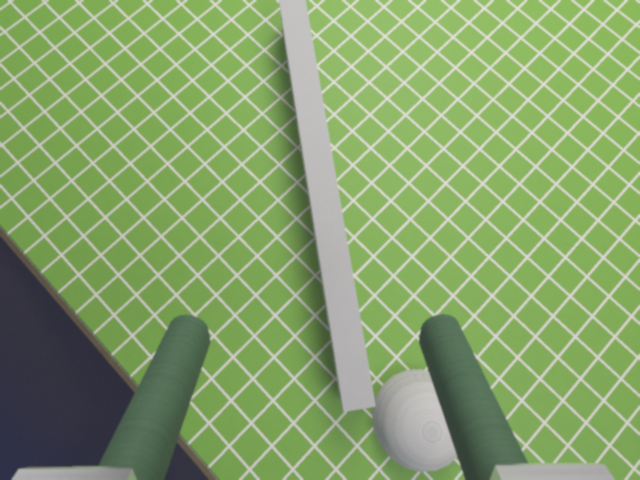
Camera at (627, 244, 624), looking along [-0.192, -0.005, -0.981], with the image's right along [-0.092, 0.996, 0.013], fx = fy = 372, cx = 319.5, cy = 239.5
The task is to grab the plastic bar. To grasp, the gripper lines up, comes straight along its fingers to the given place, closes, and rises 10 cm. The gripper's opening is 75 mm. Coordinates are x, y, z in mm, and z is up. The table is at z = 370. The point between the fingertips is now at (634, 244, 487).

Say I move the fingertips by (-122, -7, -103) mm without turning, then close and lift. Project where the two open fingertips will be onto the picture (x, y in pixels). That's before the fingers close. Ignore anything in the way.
(267, 143) and (375, 144)

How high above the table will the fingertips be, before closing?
14 mm

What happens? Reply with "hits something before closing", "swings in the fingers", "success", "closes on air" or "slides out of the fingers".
success

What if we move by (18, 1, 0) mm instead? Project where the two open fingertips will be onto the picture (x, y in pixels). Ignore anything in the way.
(204, 388) and (419, 387)

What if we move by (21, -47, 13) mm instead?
(38, 389) and (278, 388)
